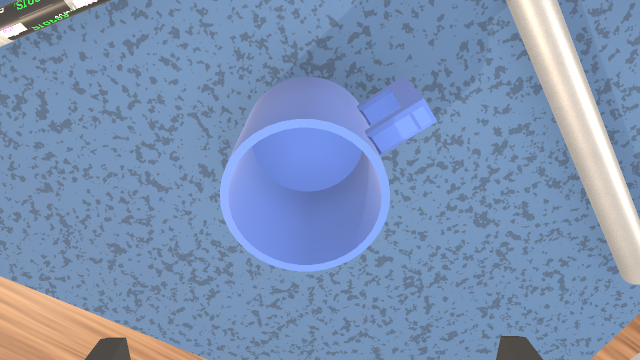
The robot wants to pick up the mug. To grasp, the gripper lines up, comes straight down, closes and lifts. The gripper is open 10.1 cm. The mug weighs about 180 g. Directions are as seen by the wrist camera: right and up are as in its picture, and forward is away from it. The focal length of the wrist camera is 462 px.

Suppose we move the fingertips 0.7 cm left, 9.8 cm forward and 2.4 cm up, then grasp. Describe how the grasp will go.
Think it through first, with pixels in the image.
Open fingertips: (198, 226) and (406, 226)
Their height above the table: 5.8 cm
Way in: clear.
The fingers overlap it by 2.2 cm from their tips.
They meet a corner or a slope.
That's too steep for friction to hold.
Answer: It slips out as the fingers close.

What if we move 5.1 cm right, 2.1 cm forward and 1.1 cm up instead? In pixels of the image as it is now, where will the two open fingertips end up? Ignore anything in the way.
(315, 290) and (630, 289)

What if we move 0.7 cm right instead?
(155, 350) and (524, 348)

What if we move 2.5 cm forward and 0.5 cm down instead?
(160, 335) and (468, 334)

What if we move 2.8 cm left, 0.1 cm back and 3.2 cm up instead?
(22, 231) and (395, 231)
